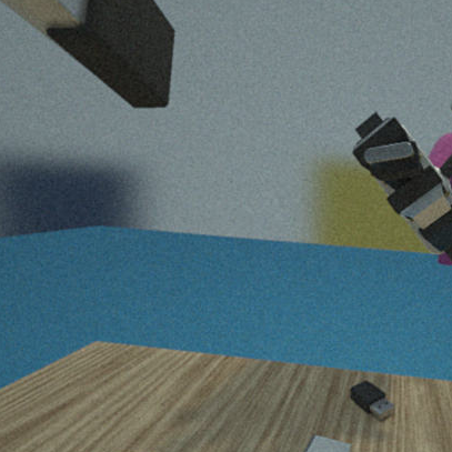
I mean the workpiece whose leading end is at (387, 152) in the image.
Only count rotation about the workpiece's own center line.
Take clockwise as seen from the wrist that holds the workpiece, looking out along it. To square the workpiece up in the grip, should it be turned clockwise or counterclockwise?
clockwise
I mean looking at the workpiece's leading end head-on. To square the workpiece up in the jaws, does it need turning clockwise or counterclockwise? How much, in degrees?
29° counterclockwise
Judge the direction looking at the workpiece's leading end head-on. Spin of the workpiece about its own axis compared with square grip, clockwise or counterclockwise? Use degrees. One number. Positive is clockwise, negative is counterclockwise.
+29
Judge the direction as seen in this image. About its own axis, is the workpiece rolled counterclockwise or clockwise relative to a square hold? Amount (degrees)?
29° clockwise
